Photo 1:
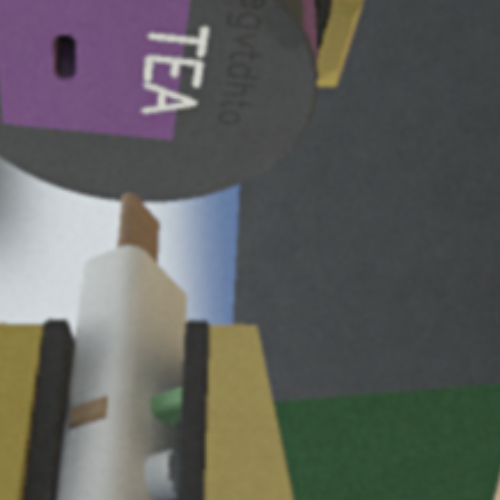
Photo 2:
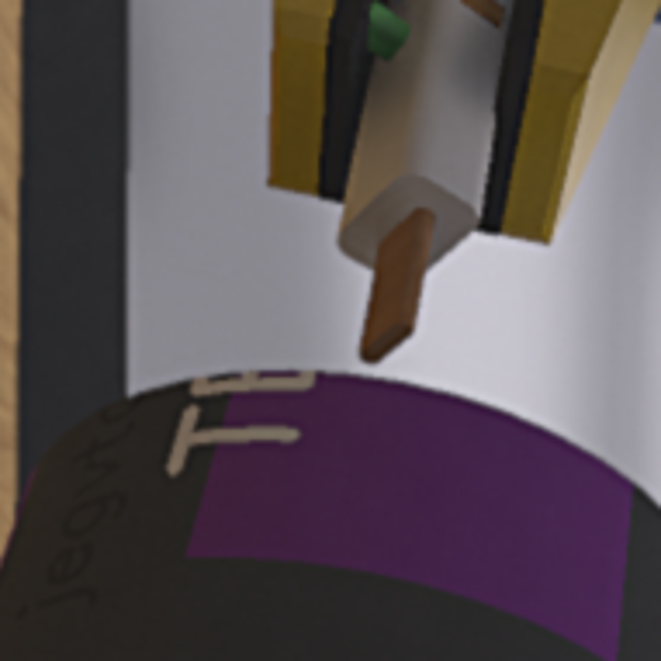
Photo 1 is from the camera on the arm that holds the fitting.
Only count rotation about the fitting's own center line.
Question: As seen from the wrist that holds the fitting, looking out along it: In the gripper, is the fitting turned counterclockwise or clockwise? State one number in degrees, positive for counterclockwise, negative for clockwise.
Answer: 29

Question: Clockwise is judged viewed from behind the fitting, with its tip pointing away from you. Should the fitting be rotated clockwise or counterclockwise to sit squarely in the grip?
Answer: Clockwise
